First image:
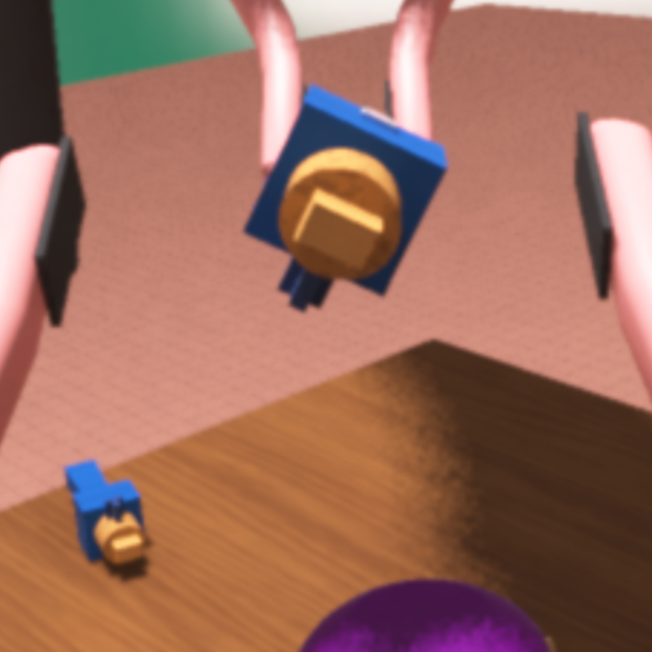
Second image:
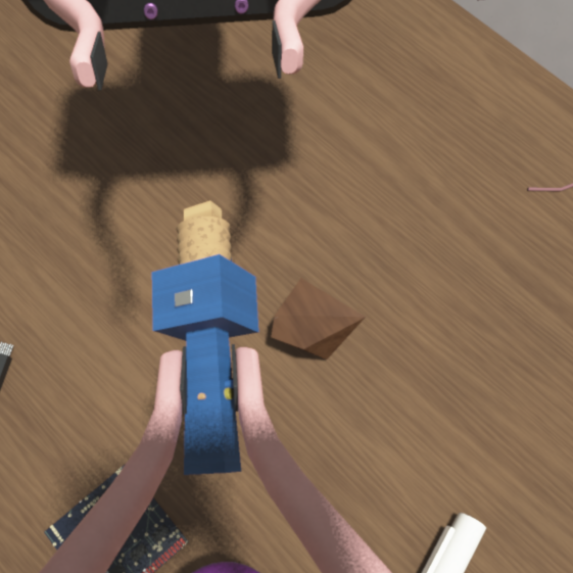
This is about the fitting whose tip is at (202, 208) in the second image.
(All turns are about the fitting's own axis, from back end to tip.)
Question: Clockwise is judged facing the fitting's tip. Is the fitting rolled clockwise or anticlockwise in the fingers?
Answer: Clockwise

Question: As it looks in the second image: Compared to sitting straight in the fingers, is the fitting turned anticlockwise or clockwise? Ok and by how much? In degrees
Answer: Anticlockwise, 29 degrees

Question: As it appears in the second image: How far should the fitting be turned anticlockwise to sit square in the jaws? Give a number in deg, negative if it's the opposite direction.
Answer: -29
